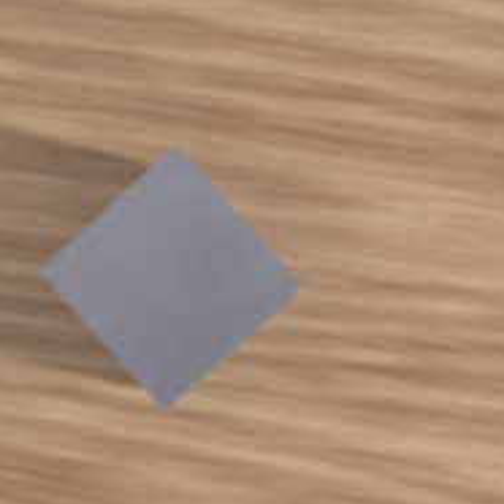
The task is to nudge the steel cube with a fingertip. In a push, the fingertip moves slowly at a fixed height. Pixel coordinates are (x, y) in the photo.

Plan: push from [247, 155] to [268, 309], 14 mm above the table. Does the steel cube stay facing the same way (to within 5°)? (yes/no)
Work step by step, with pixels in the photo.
In the photo, it goes mostly down.
The center of mass is at [179, 284]. Projected to the push's height, it's at [182, 287].
The push's line passes right of the center of mass.
Pushing down, right of the center of mass, turns it clockwise.
Answer: no
